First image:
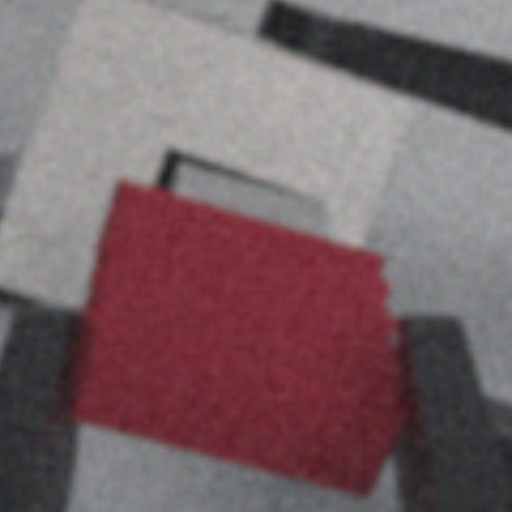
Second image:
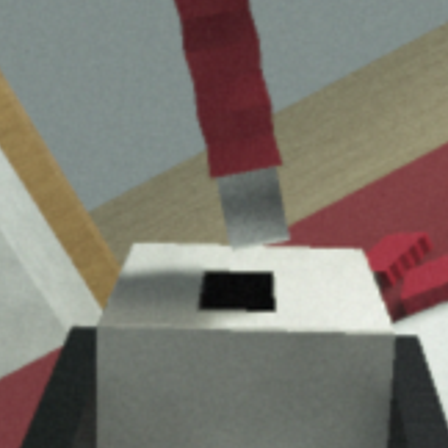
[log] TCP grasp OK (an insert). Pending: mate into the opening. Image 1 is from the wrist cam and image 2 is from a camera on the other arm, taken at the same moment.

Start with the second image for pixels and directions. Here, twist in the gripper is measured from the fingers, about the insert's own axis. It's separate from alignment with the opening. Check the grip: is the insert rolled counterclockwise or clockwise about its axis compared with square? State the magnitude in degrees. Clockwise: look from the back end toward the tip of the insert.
Clockwise, 16°
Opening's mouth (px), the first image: (231, 215)
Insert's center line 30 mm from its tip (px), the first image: (238, 376)
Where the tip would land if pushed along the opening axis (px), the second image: (254, 290)
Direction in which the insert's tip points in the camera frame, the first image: [-0.05, -0.38, 0.92]
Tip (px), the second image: (256, 231)
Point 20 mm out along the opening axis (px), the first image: (244, 265)
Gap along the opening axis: 6.8 mm
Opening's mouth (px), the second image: (238, 289)
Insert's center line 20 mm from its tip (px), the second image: (221, 51)
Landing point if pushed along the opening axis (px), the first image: (238, 197)
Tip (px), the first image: (243, 211)
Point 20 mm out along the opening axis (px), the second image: (243, 111)
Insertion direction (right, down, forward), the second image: [-0.05, 0.97, 0.25]

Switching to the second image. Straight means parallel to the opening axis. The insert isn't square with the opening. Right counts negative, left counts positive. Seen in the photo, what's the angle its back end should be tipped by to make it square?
-13°

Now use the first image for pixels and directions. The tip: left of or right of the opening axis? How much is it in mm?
Right, 0.7 mm
